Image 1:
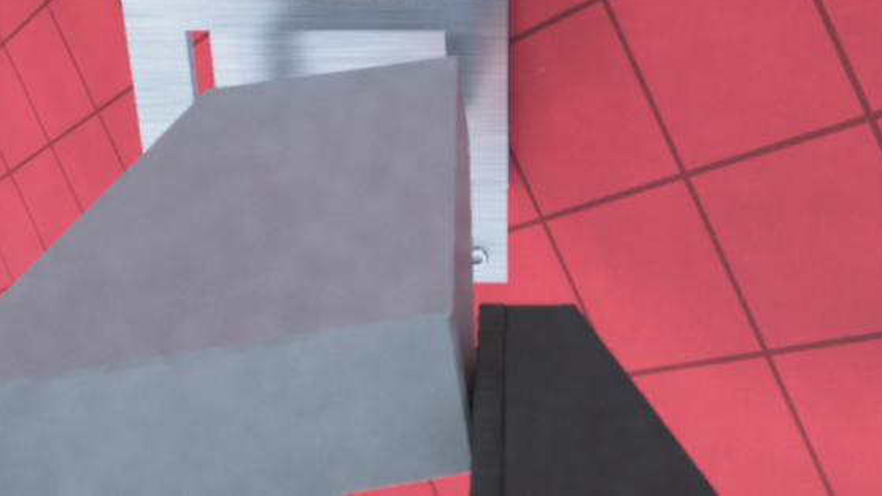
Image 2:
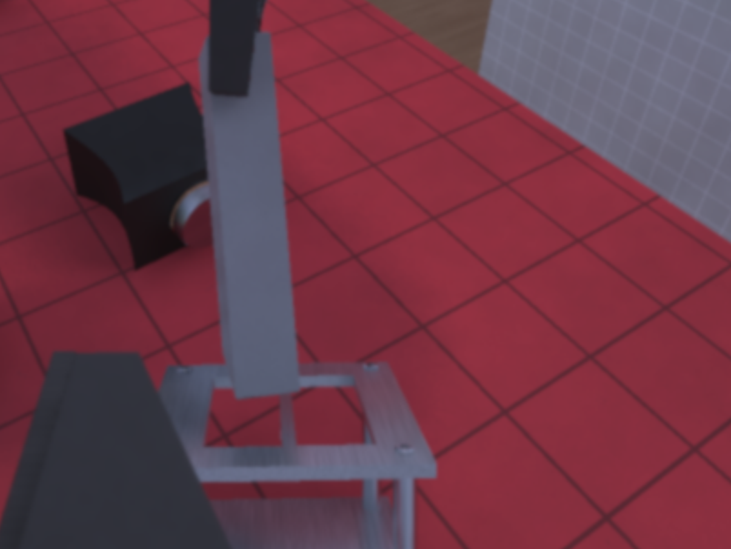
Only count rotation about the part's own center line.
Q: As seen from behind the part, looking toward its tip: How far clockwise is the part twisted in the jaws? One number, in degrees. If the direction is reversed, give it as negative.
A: -7.3
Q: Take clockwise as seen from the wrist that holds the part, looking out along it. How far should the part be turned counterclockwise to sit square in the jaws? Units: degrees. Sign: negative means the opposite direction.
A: -7.3
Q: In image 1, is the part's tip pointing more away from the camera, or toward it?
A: away
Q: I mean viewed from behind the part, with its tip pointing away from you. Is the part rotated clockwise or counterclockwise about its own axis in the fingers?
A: counterclockwise
